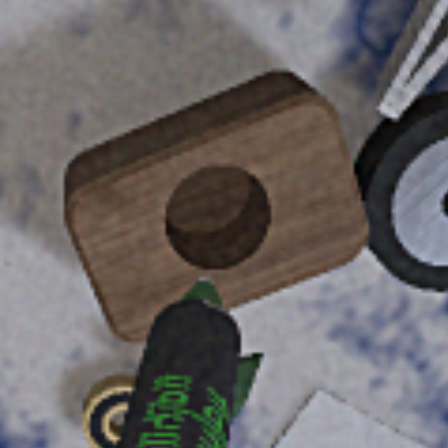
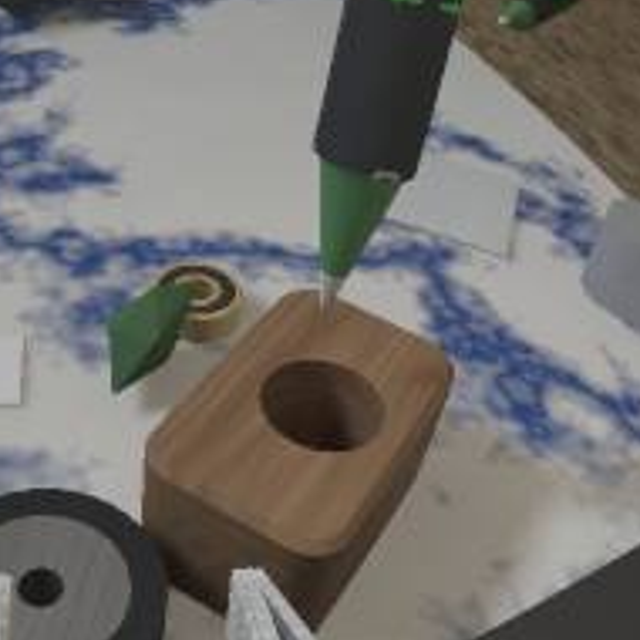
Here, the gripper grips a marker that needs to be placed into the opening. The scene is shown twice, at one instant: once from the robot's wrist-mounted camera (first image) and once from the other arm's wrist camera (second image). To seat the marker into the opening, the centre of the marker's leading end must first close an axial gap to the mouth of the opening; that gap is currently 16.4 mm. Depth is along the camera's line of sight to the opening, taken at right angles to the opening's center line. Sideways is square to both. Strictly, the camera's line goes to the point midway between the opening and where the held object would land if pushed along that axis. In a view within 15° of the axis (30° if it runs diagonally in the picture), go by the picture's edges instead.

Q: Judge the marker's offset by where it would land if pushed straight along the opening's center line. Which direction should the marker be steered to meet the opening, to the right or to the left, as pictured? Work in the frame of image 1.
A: It should be steered to the right.

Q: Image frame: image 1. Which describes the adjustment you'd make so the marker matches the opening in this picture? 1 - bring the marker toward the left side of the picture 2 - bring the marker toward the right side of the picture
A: 2

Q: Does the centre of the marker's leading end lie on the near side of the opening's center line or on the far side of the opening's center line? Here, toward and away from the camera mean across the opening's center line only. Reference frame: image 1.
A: Far side

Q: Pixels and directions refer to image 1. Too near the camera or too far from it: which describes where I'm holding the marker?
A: Too far from it.

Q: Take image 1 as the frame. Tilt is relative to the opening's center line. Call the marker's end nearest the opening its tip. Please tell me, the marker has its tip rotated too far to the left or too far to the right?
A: Too far to the right.

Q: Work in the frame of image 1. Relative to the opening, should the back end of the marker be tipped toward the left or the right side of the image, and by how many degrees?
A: Toward the right side, 13 degrees

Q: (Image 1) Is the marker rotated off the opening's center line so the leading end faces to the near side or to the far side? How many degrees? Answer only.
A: 0°
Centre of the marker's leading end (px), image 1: [207, 278]
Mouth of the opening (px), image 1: [217, 218]
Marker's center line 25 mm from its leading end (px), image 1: [196, 332]
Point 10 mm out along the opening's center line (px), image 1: [223, 231]
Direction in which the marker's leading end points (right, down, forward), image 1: [0.18, -0.56, 0.81]
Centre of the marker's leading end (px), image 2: [324, 305]
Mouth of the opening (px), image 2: [323, 403]
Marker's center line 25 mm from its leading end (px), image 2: [358, 180]
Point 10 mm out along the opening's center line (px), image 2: [332, 365]
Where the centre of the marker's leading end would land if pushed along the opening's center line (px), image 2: [310, 370]
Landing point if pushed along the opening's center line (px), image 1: [198, 254]

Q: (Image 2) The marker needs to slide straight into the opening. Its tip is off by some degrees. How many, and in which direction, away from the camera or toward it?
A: 13 degrees, toward the camera.

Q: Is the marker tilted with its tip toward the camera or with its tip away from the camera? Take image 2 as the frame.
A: It's tilted 13° with its tip toward the camera.
